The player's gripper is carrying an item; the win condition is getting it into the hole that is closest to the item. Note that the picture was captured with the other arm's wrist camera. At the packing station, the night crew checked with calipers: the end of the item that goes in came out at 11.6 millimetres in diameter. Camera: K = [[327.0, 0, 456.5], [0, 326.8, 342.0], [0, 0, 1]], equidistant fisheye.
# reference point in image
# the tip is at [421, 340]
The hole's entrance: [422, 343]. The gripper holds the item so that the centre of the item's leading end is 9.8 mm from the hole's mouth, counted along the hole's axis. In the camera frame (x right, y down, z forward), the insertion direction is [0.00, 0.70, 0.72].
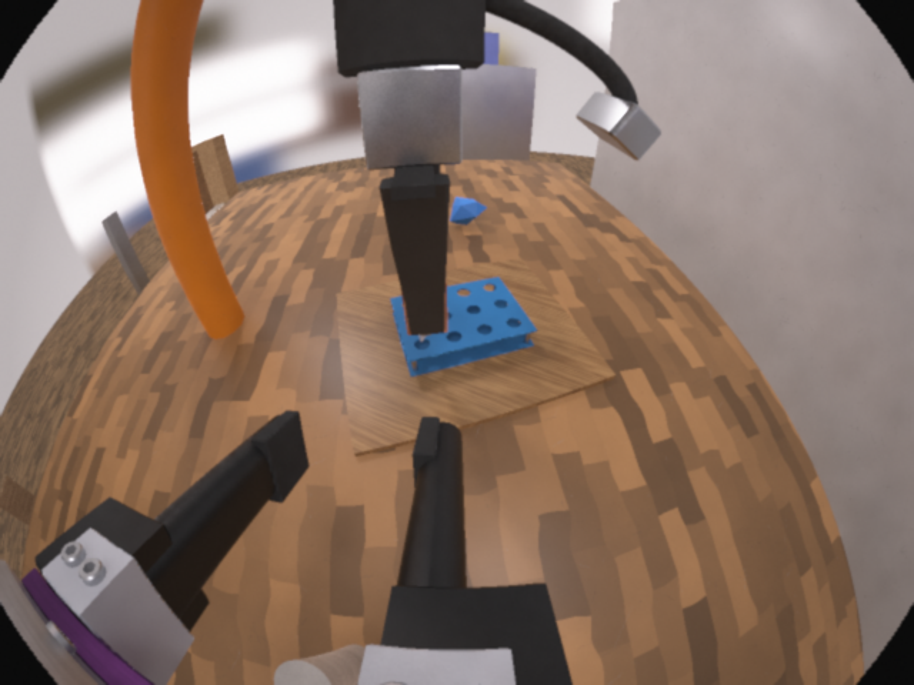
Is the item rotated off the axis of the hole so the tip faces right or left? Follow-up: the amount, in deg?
Unclear from this view: probably between 40.0° left and 6.0° left. I'd look again from closer, or from another side.
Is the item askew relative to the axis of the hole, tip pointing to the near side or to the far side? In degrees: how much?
Can't tell exactly from this view: probably between 16.0° to the near side and 18.0° to the far side. A closer look or another angle would help.
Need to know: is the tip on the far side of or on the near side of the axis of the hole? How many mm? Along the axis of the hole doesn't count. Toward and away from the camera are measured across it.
Near side, 6 mm
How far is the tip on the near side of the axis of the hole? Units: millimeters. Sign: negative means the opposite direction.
6
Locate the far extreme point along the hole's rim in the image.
[421, 338]
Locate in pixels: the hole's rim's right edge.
[429, 343]
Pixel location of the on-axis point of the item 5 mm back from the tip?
[422, 336]
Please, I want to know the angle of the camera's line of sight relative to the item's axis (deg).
34.7°
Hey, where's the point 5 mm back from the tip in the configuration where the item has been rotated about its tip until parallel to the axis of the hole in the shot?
[420, 335]
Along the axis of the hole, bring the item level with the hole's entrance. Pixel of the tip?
[422, 348]
